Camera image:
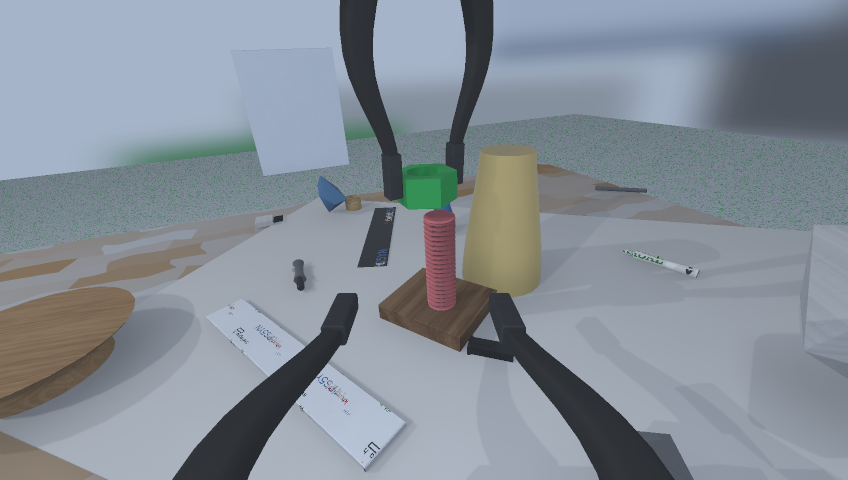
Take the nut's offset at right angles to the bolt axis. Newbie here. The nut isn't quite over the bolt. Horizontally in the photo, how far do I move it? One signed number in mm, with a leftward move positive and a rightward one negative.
-7.5 mm
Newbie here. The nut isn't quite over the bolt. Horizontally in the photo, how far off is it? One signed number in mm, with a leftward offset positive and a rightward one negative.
+7.5 mm
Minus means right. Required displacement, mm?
-7.5 mm
